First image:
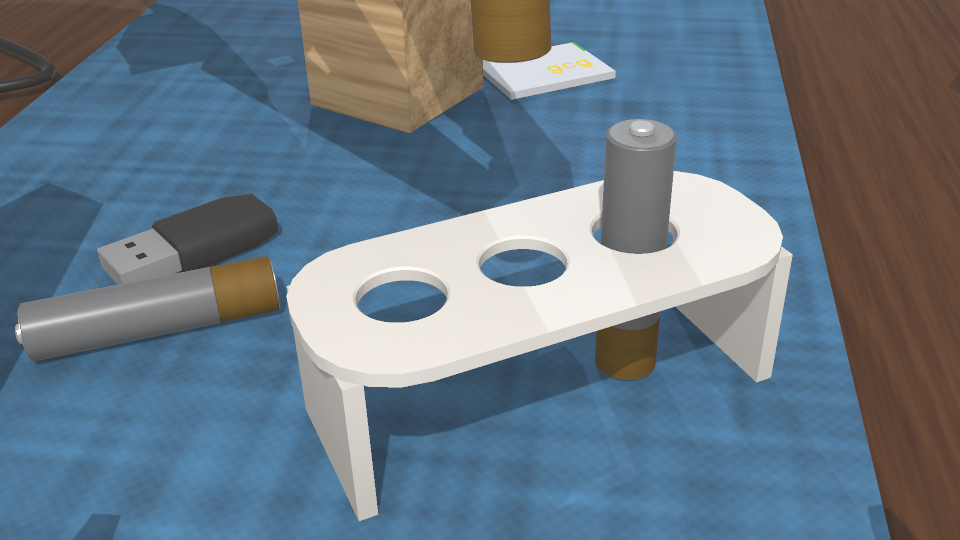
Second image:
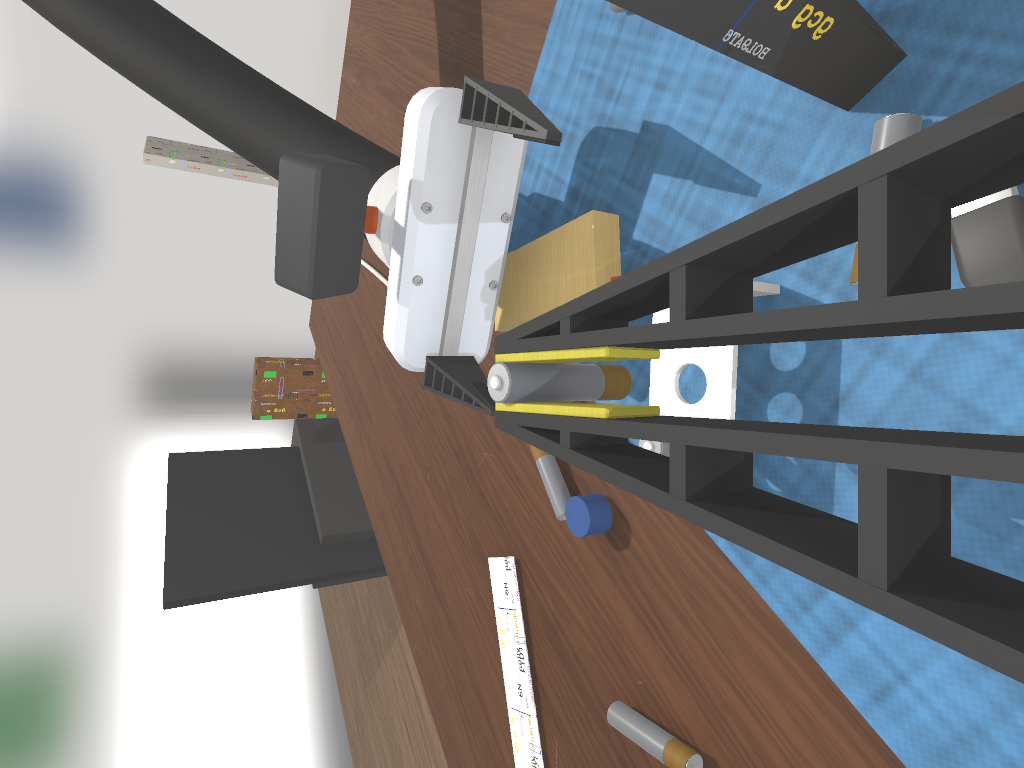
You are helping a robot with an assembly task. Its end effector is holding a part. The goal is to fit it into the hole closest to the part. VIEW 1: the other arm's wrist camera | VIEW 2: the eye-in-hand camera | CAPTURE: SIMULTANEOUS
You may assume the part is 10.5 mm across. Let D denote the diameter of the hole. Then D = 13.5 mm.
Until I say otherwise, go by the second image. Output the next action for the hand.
Swing the part's back end 5 deg further from the camera, pivoting on its leading end. Shift the part 2 mm further from the camera. Then slide it straight in.
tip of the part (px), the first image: (512, 52)
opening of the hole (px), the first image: (523, 260)
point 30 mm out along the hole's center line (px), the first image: (523, 75)
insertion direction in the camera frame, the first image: [0.02, 0.83, 0.56]
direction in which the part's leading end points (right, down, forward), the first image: [0.06, 0.87, 0.48]
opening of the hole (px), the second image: (689, 384)
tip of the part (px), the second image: (619, 382)
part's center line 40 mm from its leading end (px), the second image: (510, 382)
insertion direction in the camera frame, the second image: [0.87, 0.00, 0.50]
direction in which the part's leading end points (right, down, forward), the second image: [0.82, 0.00, 0.58]
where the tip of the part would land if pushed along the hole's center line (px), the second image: (694, 382)
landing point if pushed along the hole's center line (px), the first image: (513, 254)
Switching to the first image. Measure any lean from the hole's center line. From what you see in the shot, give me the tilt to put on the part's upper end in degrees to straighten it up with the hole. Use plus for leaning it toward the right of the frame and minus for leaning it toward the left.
2°
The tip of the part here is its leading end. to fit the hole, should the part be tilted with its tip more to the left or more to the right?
left
